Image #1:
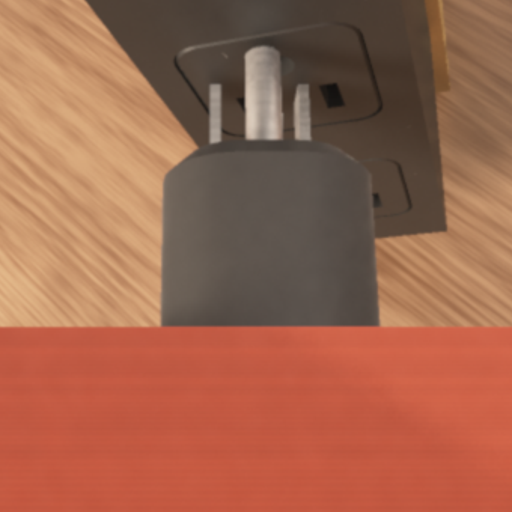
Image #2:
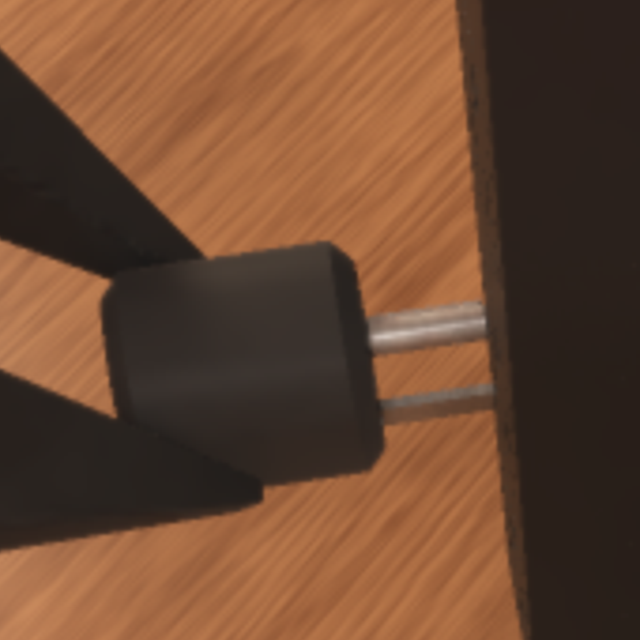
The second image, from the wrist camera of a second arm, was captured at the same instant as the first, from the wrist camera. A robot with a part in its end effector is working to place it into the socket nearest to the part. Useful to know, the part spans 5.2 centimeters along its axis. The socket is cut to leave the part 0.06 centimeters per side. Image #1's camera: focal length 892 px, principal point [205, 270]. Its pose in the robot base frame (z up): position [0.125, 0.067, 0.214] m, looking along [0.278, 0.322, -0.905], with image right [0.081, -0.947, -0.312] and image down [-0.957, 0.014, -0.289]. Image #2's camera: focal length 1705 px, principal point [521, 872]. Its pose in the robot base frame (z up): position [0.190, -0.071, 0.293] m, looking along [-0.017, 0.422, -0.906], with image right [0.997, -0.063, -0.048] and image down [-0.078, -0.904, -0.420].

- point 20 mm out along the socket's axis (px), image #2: [363, 397]
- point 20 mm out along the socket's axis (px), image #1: [287, 212]

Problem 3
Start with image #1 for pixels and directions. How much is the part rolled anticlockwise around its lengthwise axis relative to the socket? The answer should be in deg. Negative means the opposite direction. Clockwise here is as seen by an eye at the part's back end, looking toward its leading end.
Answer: -18

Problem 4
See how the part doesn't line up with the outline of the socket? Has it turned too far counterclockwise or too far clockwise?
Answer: clockwise
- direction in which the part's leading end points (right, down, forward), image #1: [0.00, -0.95, 0.30]
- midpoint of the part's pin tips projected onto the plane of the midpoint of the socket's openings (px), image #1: [260, 69]
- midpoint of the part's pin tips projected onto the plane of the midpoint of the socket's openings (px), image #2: [495, 338]
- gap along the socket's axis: 0.8 mm
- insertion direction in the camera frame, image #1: [0.00, -0.95, 0.30]

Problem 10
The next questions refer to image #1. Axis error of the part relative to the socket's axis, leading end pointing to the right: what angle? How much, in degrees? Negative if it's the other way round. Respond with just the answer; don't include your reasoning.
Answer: 0
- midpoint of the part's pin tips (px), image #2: [489, 339]
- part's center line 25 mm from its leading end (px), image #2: [316, 365]
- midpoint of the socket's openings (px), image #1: [283, 86]

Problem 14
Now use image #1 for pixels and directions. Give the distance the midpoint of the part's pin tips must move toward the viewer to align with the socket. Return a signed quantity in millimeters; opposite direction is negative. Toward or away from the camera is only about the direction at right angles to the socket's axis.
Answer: -5.0
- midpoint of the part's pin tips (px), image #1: [260, 75]
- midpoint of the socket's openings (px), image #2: [499, 376]
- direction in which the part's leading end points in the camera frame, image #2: [0.99, -0.15, 0.02]

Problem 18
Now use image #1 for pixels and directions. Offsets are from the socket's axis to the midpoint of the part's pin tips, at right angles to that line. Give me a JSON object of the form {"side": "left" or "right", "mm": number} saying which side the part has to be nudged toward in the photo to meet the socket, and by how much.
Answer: {"side": "right", "mm": 3.3}

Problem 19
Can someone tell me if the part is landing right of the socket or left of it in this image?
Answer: It's landing left of it.

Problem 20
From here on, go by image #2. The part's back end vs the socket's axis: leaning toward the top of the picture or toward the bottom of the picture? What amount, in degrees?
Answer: 0°

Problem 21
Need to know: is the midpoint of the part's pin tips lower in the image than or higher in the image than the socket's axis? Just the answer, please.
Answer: higher

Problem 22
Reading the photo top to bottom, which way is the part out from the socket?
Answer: Toward the top
